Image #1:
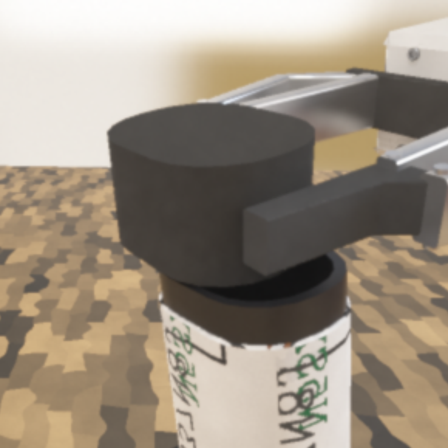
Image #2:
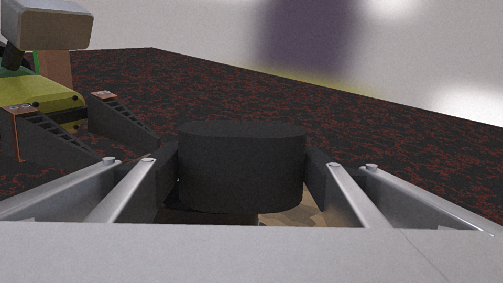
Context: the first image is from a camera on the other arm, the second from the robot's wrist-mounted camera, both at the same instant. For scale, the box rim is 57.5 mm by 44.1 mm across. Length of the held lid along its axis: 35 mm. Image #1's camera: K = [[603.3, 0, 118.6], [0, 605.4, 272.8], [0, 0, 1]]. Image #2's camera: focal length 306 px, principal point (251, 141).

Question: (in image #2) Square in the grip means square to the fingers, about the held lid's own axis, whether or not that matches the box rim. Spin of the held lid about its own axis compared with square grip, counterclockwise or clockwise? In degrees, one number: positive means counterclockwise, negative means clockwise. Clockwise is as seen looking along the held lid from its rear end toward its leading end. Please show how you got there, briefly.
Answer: Across its leading end, its midline runs from (180, 192) to (300, 193)
Square in the fingers, that would run from (180, 191) to (300, 194)
So it's rolled about 2° counterclockwise
Answer: 2
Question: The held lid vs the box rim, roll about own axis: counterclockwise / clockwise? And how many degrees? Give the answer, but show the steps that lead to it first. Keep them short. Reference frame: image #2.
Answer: Across its leading end, its midline runs from (180, 192) to (300, 193)
Matched to the box rim, that would run from (179, 192) to (300, 193)
So it's rolled about 1° clockwise
Answer: Clockwise, 1 deg
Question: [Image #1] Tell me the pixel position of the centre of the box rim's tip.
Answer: (246, 261)
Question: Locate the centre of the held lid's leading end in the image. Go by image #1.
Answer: (209, 237)
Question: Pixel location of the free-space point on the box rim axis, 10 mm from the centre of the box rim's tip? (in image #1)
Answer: (244, 230)
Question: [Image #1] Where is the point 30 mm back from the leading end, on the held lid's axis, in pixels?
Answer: (205, 146)
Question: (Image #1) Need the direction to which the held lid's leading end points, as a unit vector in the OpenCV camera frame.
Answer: [0.11, 0.87, 0.49]
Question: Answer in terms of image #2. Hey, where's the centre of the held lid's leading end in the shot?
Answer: (241, 192)
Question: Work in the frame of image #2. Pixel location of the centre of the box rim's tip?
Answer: (206, 194)
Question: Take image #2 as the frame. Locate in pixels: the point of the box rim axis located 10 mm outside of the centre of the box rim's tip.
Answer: (207, 176)
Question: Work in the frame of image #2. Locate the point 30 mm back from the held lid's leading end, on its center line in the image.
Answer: (242, 137)
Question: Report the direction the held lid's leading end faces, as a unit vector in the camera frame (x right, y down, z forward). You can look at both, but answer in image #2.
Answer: [-0.03, 0.98, 0.21]
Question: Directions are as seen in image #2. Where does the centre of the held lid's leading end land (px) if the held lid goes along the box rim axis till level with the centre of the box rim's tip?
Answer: (240, 197)
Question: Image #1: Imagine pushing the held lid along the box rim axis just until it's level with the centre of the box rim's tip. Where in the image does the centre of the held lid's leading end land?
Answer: (210, 245)
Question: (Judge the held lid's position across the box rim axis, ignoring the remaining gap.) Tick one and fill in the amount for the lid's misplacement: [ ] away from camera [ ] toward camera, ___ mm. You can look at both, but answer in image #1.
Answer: Away from camera, 14.7 mm
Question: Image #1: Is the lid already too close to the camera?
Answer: No
